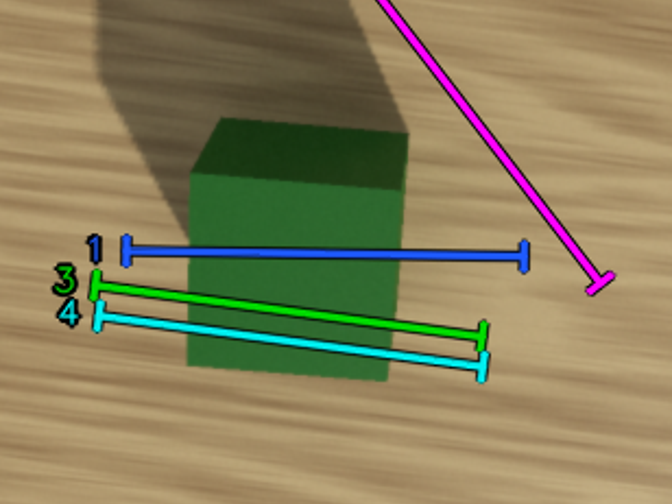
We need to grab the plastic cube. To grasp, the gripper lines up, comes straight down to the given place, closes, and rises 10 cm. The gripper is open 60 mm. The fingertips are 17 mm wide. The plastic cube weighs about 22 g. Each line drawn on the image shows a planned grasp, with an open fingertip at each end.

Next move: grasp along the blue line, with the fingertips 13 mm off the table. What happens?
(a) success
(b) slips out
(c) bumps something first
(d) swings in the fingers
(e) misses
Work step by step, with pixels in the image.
Open fingertips: (126, 250) and (524, 256)
Way in: clear.
The fingers overlap it by 16 mm from their tips.
Width at the pads: 28 mm
Once gripped, the pads press on it head-on.
Weight: about 22 g
Center of mass: (301, 245), 2 mm horizontally from the middle of where it's gripped
The pads can hold that.
Answer: a
